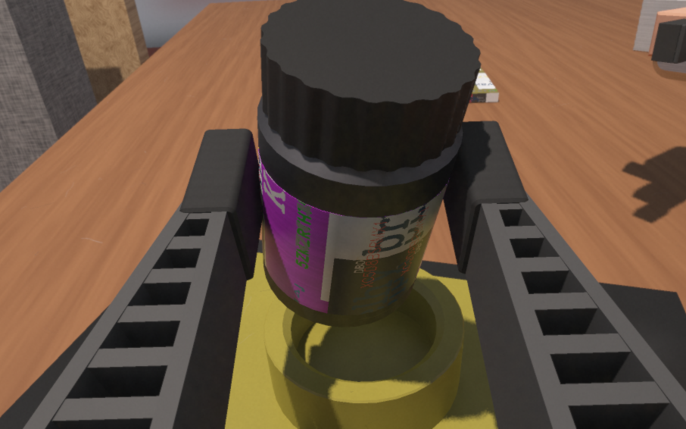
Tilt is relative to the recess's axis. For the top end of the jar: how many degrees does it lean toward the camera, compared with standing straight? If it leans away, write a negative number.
+15°

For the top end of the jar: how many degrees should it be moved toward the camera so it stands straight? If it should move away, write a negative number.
-15°

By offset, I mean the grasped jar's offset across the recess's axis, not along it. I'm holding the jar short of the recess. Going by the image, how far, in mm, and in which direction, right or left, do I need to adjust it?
5.0 mm, right

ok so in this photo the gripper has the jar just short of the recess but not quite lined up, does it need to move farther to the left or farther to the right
farther to the right

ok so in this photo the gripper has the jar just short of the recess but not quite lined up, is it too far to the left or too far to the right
too far to the left

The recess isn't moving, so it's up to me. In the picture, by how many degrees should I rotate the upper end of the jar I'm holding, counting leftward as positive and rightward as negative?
8°

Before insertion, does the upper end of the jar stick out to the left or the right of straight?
right

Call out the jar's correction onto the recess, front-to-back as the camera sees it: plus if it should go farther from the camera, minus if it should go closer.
+6.0 mm

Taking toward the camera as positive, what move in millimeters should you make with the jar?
-6.0 mm
